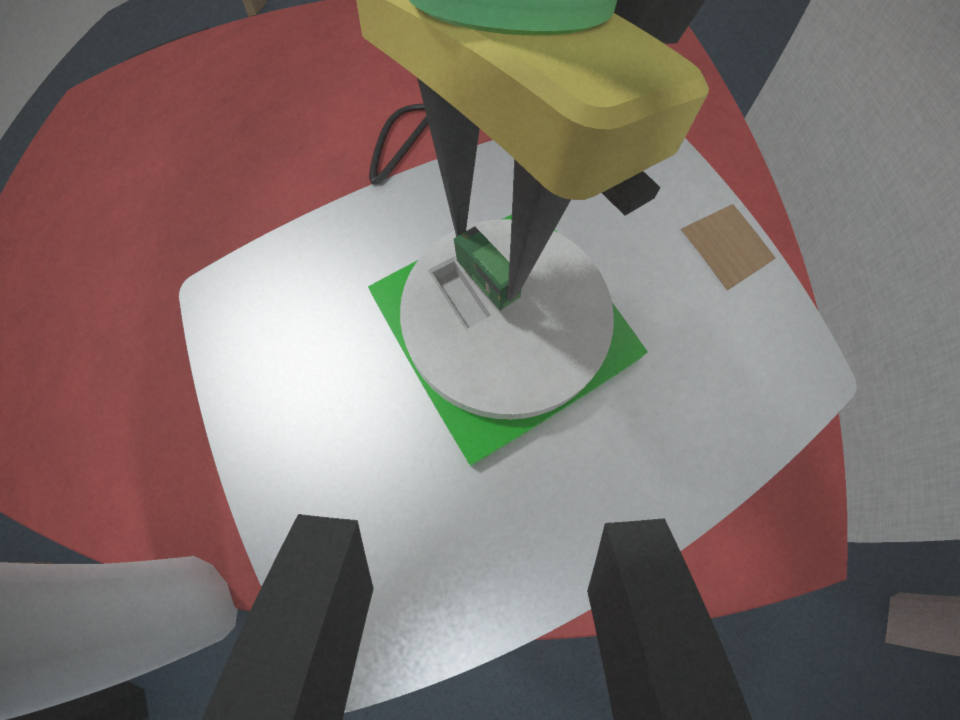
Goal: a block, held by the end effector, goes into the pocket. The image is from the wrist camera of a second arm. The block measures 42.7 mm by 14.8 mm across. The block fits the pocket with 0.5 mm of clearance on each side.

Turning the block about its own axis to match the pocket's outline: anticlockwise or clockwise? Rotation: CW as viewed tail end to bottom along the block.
clockwise
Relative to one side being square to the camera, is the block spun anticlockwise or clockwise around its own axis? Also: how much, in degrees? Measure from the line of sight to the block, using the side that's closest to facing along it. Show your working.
Across its bottom, its midline runs from (478, 285) to (497, 272)
Square to the camera, that would run from (476, 279) to (499, 278)
So it's rolled about 34° anticlockwise
Answer: anticlockwise, 34 degrees
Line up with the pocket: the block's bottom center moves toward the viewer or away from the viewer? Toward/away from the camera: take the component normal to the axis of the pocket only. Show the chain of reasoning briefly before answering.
Bottom at (487, 278), pocket at (460, 291)
Gap along the axis ≈ 8.5 mm
Pushed straight in, it lands at (487, 285)
Its miss has a component of 5.9 px away from the viewer
Scale that way ≈ 1.47 px/mm
Offset = 5.9 / 1.47 = 4.0 mm
Answer: toward
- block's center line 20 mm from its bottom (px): (487, 259)
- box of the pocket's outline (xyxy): [431, 259, 491, 326]
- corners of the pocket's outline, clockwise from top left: (431, 270), (454, 259), (491, 314), (467, 326)
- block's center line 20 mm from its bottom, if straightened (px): (488, 261)
